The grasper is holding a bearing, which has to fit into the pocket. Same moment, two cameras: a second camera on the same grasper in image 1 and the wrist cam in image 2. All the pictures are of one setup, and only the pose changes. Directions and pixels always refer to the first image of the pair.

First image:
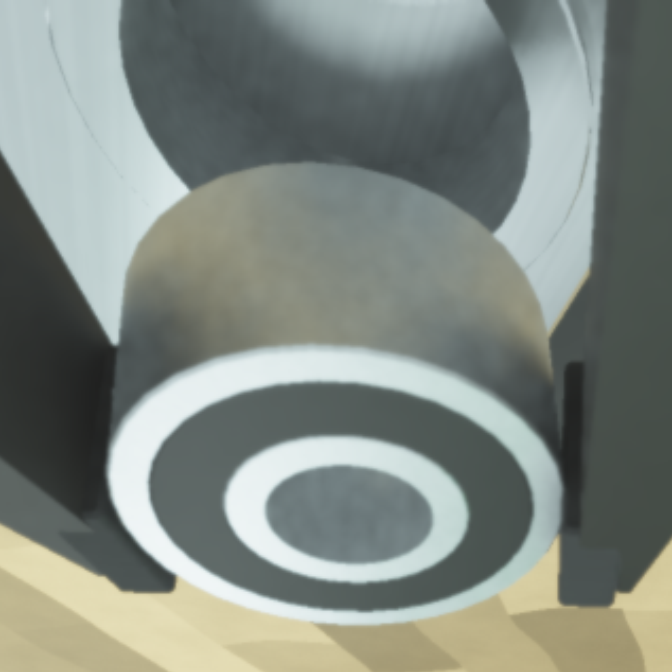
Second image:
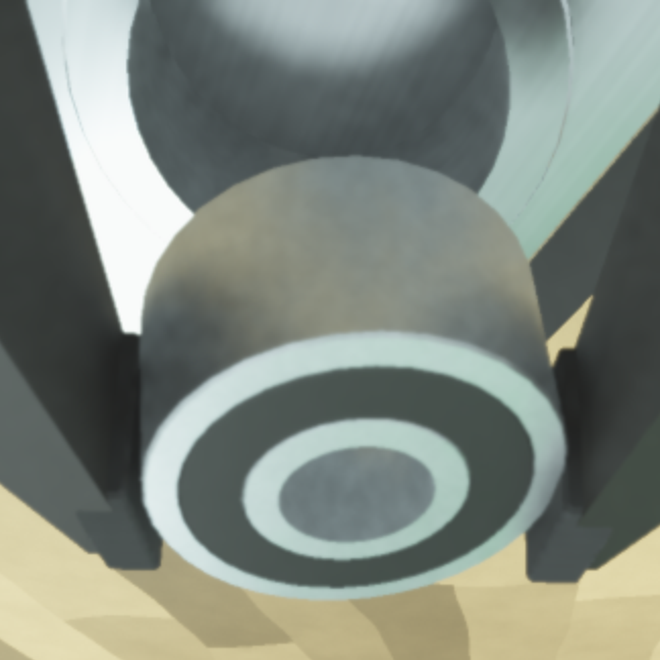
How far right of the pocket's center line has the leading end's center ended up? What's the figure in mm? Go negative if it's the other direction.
4

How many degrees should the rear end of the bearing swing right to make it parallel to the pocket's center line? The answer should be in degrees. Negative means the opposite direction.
-5

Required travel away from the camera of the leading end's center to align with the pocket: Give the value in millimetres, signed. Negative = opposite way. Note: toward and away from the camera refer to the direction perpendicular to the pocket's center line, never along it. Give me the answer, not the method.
-2

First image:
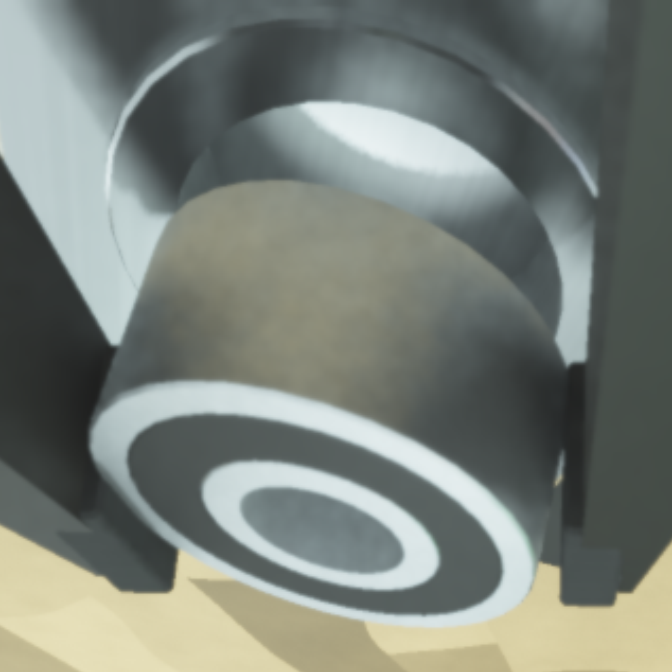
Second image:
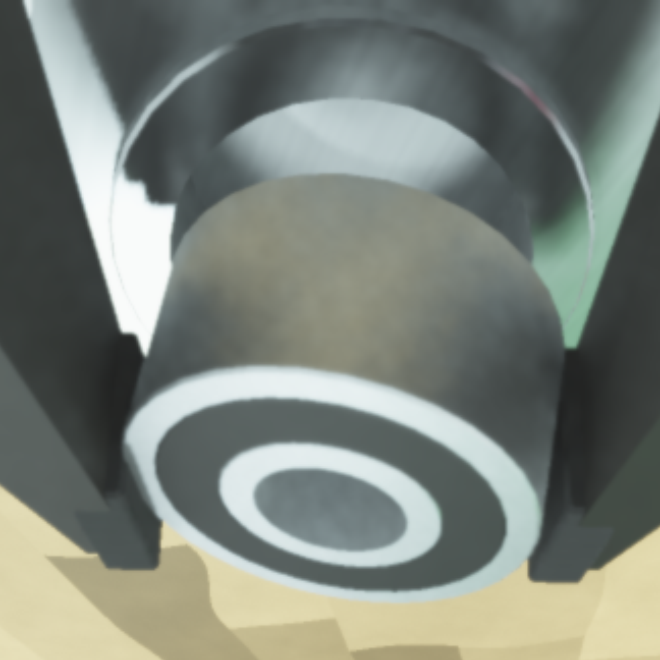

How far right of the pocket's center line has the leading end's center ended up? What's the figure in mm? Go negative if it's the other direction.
0

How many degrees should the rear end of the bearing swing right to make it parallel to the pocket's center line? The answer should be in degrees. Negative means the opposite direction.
8

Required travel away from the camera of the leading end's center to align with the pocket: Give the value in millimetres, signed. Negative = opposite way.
6

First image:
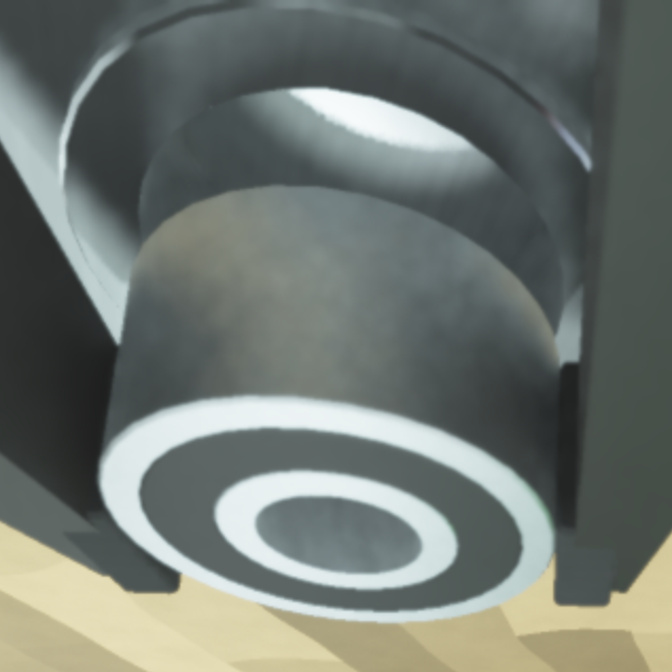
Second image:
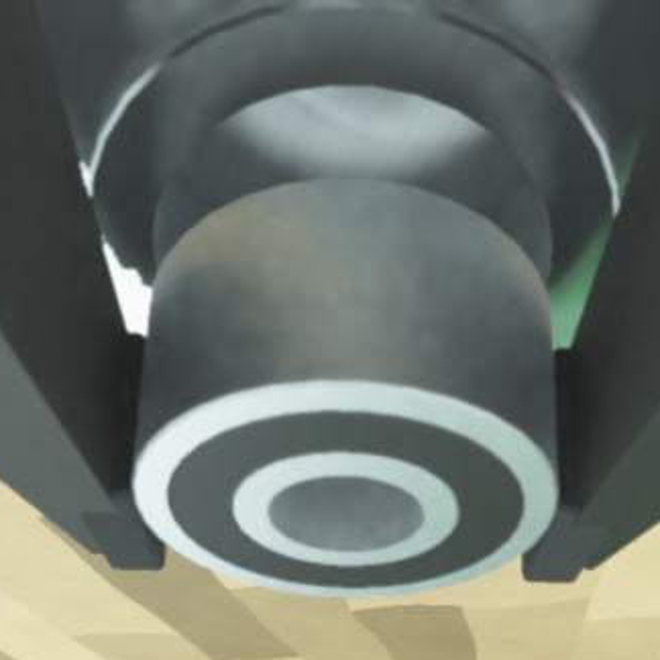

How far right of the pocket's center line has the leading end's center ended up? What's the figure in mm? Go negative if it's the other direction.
0

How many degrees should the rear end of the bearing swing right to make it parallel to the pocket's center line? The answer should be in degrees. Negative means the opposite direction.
0

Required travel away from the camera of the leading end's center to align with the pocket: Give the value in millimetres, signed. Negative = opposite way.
0

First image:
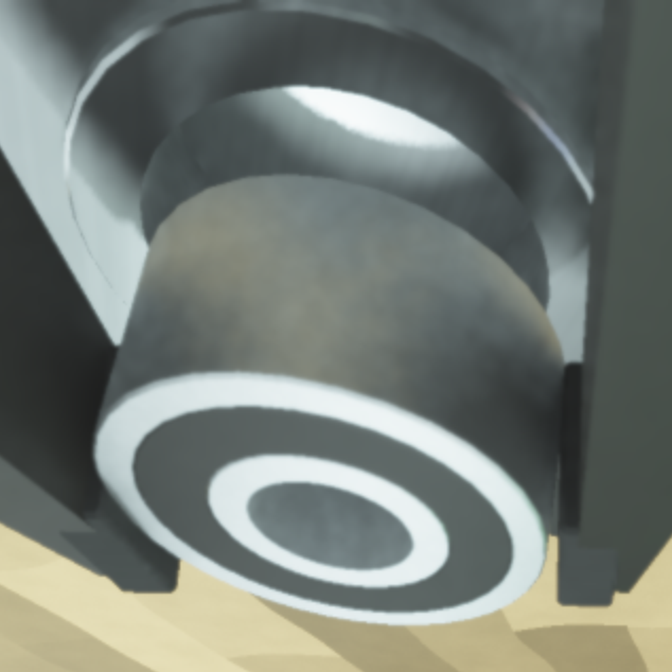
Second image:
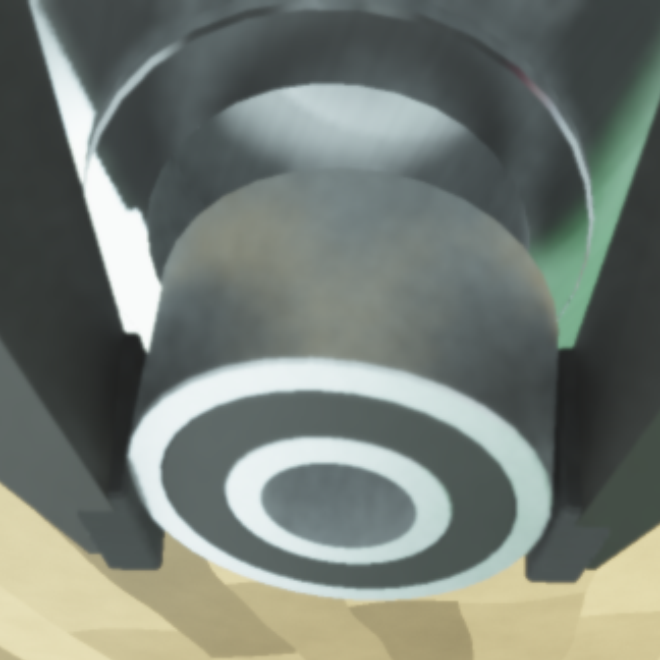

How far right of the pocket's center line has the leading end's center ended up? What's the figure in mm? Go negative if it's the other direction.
2

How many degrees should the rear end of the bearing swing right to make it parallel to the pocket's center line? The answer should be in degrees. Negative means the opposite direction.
5

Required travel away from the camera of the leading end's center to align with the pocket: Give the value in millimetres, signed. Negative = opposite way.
3

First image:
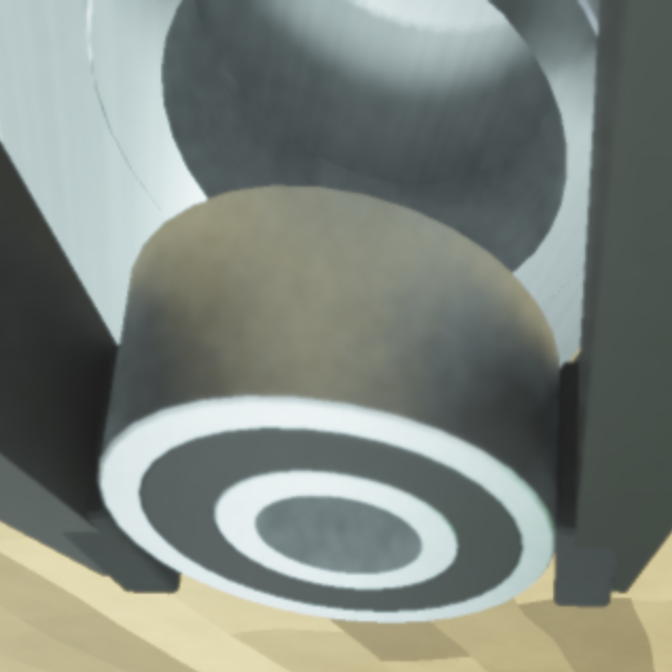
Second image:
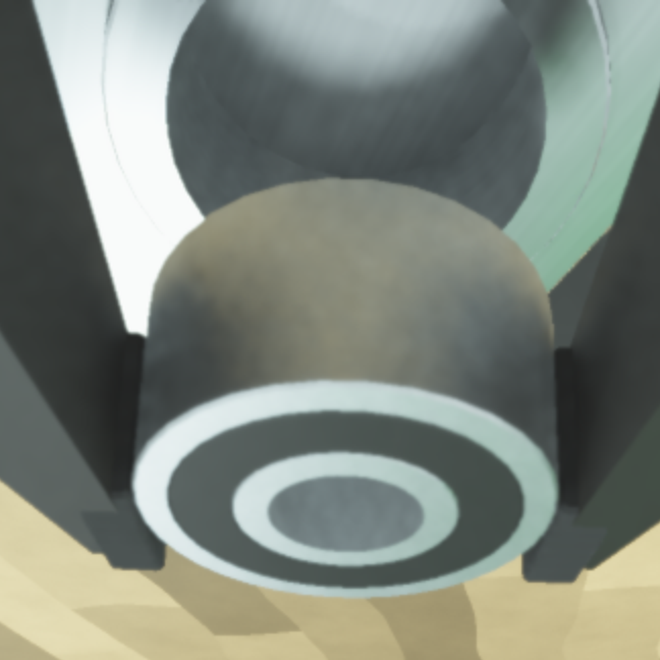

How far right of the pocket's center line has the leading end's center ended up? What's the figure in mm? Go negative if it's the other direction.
0

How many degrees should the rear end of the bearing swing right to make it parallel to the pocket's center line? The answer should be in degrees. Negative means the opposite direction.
0

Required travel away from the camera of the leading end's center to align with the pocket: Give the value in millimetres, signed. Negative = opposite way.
0
